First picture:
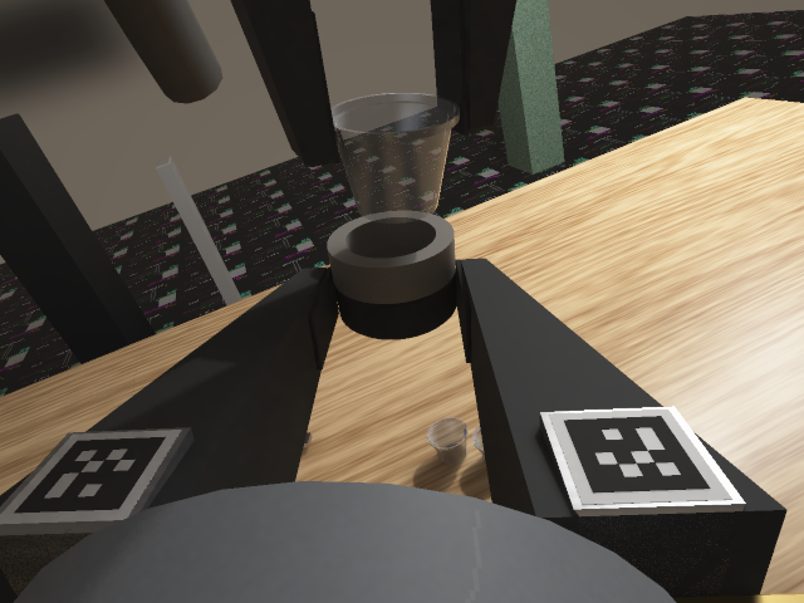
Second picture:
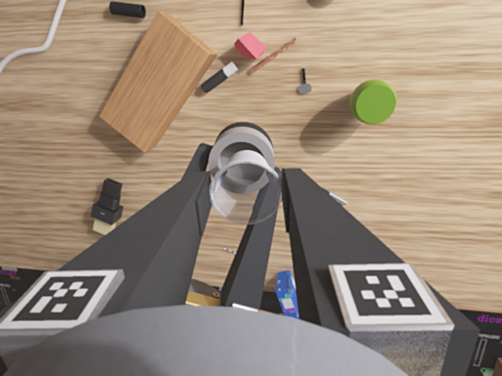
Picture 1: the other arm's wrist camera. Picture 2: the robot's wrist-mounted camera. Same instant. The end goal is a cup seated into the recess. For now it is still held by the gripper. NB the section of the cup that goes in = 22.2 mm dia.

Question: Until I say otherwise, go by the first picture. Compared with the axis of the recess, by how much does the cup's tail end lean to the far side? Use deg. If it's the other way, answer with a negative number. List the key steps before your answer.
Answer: Leading end at (397, 204)
20 mm back along its center line: (393, 132)
If it were straight, that would be at (389, 131)
The difference has a component of 1.3 px to the near side
At about 1.05 px/mm, that's 1.3 / 1.05 = 1.2 mm
Its tail end leans asin(1.2 / 20) = 3° that way, so its leading end points to the far side
=> -3
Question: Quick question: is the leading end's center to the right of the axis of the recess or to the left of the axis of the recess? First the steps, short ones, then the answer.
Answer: Leading end at (397, 204), recess at (390, 236)
Gap along the axis ≈ 8.8 mm
Pushed straight in, it lands at (400, 233)
Its miss has a component of 10.4 px right
Scale that way ≈ 3.51 px/mm
Offset = 10.4 / 3.51 = 3.0 mm
=> Right
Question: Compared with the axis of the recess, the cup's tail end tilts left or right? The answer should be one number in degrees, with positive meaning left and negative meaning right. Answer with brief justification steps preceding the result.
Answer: Leading end at (397, 204)
20 mm back along its center line: (393, 132)
If it were straight, that would be at (389, 131)
The difference has a component of 3.2 px right
At about 3.92 px/mm, that's 3.2 / 3.92 = 0.8 mm
Its tail end leans asin(0.8 / 20) = 2° that way, so its leading end points left
=> -2
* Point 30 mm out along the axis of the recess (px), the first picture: (377, 129)
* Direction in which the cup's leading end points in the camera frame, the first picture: [0.05, 0.81, 0.59]
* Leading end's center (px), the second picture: (246, 170)
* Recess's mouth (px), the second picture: (241, 164)
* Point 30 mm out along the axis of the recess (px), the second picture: (238, 187)
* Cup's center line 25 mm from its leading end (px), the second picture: (246, 194)
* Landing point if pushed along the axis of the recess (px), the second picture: (247, 164)
